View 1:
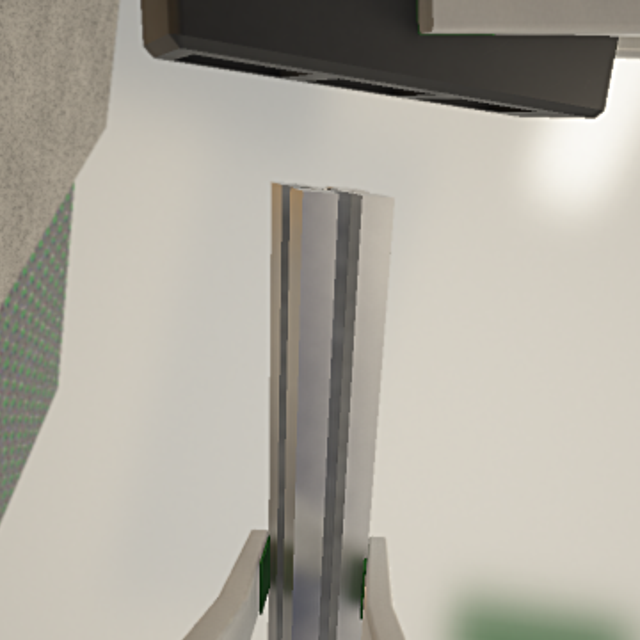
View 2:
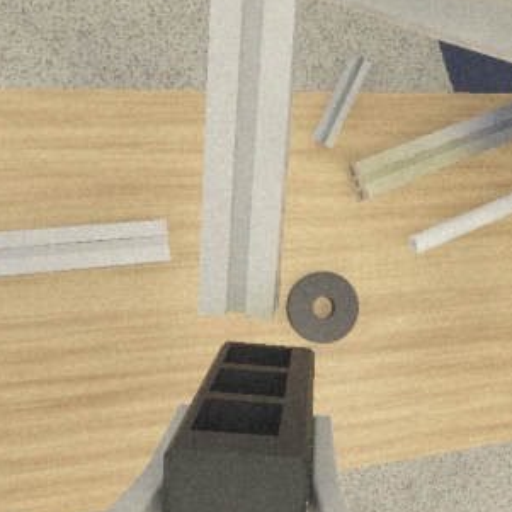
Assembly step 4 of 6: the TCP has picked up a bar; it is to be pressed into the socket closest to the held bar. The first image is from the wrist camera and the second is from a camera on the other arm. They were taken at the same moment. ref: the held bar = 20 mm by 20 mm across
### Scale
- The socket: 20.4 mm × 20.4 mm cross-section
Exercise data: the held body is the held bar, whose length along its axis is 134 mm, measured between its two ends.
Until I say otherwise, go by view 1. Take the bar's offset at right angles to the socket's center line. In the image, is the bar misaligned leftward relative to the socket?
Yes
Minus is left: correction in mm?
6 mm
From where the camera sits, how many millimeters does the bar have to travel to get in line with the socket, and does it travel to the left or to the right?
6 mm, to the right
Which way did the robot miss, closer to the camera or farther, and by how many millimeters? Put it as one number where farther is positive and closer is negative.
+2 mm
